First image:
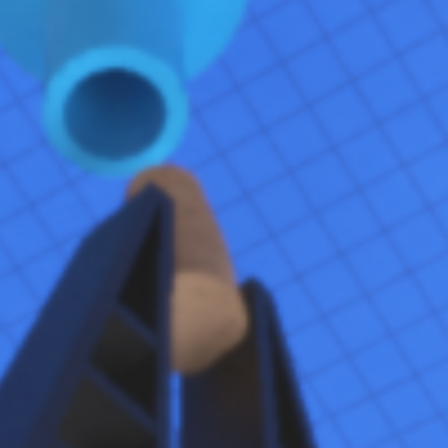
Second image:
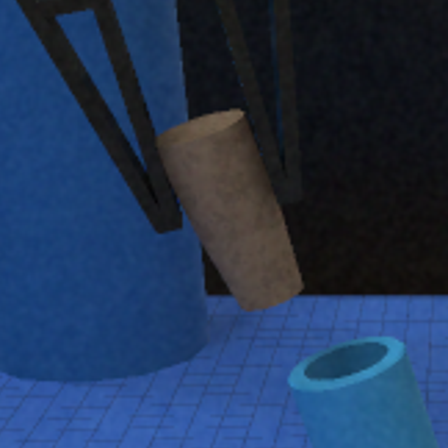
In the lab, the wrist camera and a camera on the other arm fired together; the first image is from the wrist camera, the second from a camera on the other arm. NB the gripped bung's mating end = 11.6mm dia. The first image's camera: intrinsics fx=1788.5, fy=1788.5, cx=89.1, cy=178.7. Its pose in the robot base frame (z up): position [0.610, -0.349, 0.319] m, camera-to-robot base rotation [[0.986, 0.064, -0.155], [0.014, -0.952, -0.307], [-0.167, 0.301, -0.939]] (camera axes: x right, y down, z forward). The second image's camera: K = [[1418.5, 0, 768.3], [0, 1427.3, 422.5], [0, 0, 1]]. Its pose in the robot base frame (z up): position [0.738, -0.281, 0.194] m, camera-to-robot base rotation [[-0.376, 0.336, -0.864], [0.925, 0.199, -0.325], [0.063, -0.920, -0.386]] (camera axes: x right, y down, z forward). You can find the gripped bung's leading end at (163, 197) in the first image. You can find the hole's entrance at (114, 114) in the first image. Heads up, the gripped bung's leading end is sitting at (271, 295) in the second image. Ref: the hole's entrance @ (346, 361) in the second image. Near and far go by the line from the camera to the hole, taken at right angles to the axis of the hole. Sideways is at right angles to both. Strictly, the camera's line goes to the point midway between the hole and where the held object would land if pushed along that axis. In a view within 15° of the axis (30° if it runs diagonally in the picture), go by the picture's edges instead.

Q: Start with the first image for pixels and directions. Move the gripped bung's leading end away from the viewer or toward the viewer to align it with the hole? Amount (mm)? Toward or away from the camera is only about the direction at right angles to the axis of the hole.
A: Toward, 4.1 mm
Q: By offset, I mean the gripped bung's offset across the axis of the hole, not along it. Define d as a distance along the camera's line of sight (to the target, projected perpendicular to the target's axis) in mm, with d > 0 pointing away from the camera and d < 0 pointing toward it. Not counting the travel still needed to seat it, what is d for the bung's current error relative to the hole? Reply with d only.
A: 4.1
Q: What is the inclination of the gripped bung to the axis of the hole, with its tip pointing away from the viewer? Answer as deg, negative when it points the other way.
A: -1
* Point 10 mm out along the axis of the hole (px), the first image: (115, 155)
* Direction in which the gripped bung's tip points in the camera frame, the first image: [-0.05, -0.51, 0.86]
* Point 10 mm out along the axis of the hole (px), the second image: (324, 297)
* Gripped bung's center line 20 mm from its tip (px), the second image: (212, 160)
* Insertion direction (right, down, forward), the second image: [0.18, 0.88, 0.45]
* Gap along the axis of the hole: 12.7 mm
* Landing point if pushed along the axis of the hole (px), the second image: (302, 377)
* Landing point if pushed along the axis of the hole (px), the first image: (160, 143)
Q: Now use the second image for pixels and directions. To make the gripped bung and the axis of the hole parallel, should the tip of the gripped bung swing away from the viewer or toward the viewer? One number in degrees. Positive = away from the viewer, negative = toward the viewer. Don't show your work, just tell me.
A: -1
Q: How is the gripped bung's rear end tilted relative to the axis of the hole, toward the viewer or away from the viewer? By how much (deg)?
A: Toward, 1°
